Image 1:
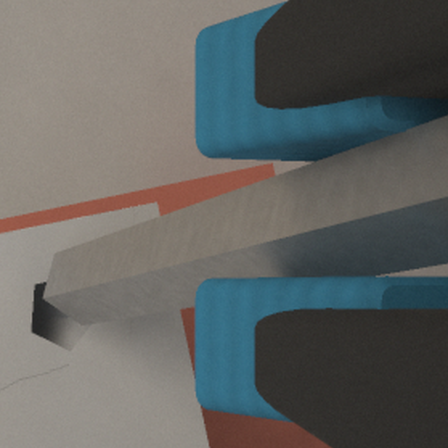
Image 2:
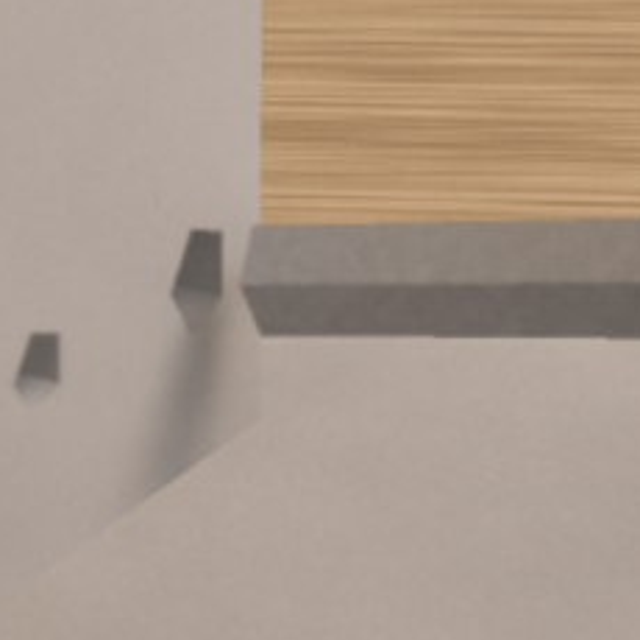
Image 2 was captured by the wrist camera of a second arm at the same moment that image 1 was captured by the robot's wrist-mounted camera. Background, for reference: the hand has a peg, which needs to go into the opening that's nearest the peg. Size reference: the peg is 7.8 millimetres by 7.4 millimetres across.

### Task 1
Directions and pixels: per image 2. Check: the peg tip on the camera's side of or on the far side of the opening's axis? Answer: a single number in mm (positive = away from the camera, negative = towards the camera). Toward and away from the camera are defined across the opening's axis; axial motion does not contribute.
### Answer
2
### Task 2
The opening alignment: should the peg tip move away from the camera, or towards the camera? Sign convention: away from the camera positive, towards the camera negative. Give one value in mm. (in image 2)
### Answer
-2
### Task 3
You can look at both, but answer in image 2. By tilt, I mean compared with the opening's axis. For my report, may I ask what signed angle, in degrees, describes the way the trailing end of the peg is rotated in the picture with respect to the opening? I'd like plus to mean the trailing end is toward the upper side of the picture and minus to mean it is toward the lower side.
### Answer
+12°
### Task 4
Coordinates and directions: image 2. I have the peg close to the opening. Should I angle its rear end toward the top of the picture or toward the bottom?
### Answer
Bottom
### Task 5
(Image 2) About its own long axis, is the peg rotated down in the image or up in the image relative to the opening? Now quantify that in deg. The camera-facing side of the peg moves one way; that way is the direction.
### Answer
up, 11 degrees
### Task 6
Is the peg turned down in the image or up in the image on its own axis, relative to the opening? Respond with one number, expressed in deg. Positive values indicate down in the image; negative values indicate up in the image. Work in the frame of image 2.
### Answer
-11
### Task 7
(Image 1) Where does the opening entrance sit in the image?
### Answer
(62, 311)
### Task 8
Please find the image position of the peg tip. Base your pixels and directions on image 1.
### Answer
(79, 285)
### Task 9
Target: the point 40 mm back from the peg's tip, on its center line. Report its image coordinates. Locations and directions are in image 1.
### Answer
(336, 218)
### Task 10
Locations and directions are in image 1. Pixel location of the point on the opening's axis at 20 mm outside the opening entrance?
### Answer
(197, 303)
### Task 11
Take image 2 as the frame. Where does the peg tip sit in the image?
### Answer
(263, 278)
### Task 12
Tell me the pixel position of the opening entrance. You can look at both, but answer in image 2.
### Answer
(199, 277)
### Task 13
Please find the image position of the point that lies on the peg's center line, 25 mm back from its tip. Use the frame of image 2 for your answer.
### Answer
(605, 276)
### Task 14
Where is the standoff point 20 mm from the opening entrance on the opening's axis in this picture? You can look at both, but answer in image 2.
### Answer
(458, 336)
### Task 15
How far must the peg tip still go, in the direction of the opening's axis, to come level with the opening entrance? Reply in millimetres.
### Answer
4 mm
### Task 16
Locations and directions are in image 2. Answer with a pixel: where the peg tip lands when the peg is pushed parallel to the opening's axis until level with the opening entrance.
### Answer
(217, 268)
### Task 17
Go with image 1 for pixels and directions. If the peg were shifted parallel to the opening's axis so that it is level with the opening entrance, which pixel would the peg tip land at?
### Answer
(57, 287)
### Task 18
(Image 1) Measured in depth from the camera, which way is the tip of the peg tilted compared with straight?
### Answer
Away from the camera
